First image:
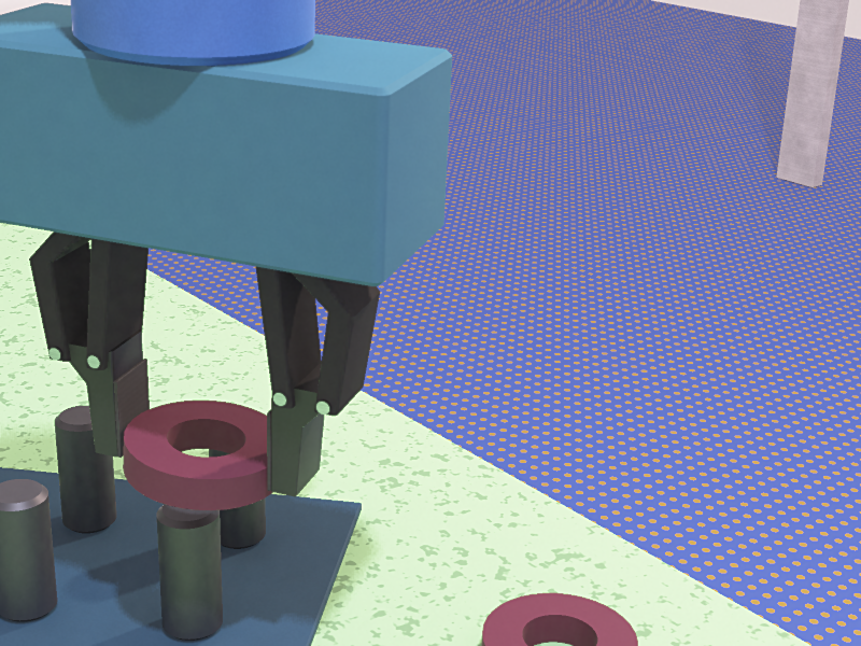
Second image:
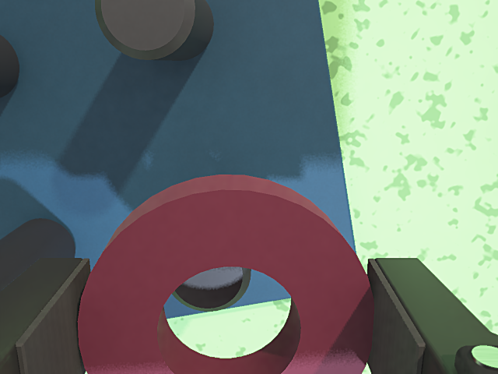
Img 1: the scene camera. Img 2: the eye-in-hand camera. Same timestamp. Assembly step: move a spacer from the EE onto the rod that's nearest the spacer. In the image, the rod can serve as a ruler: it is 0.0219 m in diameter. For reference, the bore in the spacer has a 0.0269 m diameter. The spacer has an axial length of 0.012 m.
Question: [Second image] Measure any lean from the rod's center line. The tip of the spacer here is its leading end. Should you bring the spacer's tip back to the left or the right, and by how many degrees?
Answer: The right, 5.1°

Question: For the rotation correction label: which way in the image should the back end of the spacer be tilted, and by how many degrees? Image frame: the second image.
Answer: Left, 5.1°

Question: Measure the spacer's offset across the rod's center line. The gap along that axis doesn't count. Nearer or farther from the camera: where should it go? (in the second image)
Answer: farther

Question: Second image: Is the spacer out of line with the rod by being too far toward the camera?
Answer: Yes

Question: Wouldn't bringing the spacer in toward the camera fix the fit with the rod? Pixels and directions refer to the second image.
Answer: No

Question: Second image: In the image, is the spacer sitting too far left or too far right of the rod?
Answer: Right
